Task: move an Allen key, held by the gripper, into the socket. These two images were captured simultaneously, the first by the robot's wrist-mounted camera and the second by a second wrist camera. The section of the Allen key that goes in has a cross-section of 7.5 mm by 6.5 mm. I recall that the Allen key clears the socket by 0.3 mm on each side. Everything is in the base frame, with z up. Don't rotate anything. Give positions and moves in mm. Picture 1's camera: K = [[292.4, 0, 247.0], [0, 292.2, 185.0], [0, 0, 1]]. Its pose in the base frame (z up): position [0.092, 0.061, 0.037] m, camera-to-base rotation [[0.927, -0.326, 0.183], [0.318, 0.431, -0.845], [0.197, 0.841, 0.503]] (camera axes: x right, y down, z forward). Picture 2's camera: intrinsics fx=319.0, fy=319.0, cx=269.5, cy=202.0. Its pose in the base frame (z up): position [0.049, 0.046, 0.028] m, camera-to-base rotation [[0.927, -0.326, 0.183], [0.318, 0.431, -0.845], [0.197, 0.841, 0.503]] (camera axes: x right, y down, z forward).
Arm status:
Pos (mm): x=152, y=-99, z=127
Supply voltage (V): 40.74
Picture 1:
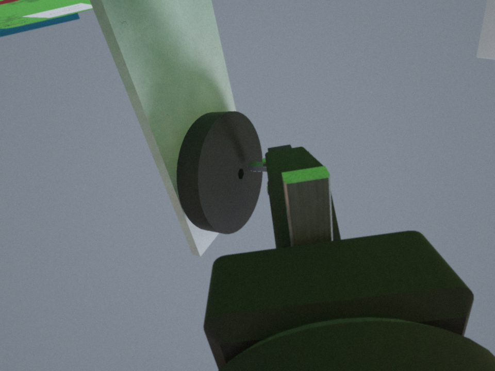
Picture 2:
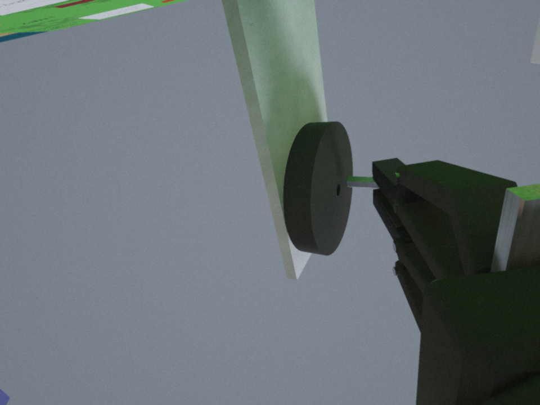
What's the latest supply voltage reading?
40.74 V
